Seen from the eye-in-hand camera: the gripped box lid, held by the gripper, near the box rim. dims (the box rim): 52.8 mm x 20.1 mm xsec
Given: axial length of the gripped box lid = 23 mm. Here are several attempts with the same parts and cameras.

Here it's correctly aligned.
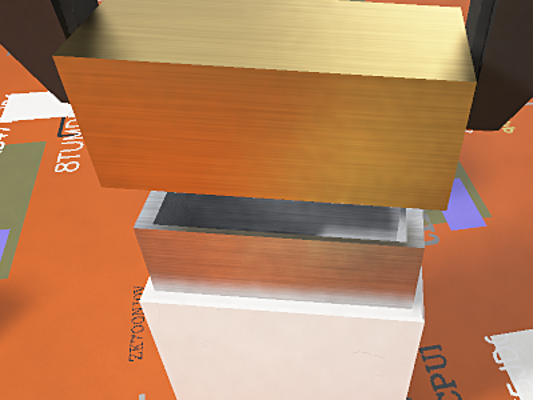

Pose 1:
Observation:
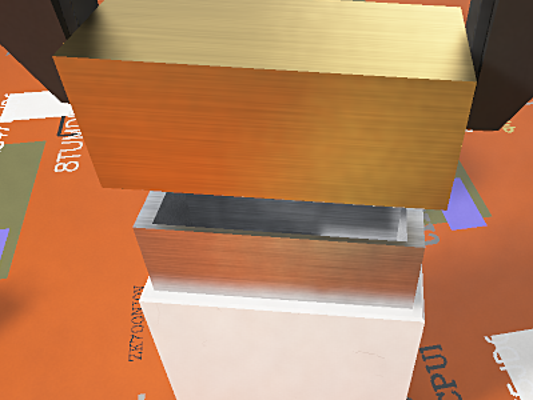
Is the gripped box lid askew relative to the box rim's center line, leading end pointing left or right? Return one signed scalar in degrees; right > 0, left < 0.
0
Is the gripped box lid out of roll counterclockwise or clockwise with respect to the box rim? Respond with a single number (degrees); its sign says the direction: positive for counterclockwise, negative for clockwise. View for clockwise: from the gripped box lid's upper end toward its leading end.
0
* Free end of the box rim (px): (285, 200)
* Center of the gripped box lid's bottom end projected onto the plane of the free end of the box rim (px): (285, 200)
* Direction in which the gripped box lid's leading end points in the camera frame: [-0.03, 0.70, 0.72]

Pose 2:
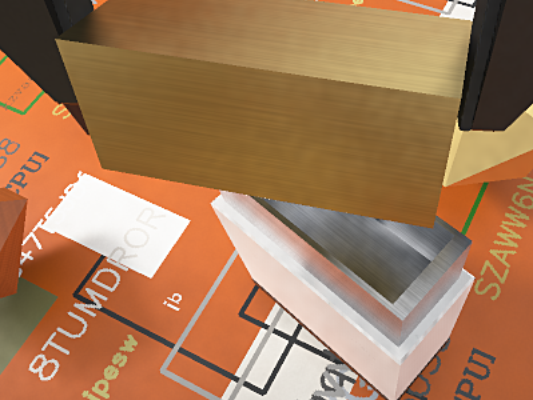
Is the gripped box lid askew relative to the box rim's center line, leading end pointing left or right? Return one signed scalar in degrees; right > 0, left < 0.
-9
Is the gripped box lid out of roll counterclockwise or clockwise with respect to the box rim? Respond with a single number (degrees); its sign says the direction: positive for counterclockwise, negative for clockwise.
29
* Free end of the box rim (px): (329, 196)
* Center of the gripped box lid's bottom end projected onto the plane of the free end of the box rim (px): (290, 186)
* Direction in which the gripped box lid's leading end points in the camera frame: [-0.03, 0.70, 0.72]

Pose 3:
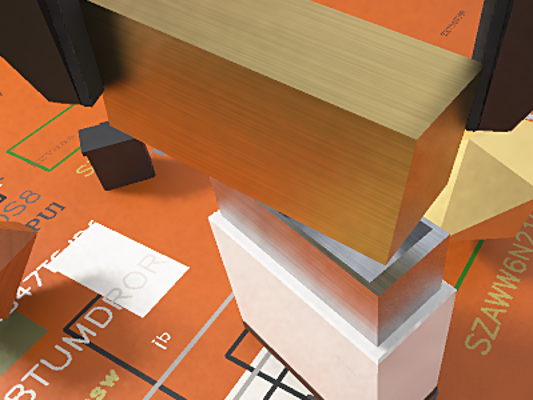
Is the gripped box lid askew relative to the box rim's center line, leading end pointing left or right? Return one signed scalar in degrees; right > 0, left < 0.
-9
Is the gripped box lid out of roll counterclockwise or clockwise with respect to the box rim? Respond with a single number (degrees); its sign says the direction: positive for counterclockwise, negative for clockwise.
14
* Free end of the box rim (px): (317, 194)
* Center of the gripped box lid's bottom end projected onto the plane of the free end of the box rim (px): (287, 213)
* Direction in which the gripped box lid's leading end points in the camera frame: [-0.10, 0.69, 0.72]

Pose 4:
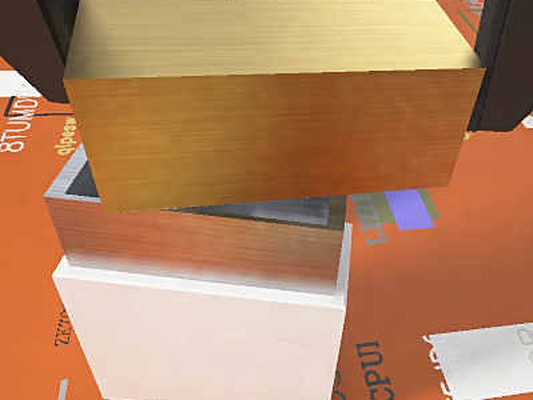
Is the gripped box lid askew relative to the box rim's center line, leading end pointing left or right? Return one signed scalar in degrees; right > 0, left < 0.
1
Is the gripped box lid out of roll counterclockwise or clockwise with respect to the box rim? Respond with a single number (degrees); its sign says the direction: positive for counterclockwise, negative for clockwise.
17
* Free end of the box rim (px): (208, 178)
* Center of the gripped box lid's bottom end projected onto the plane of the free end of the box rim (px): (277, 187)
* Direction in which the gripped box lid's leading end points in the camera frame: [-0.10, 0.68, 0.73]
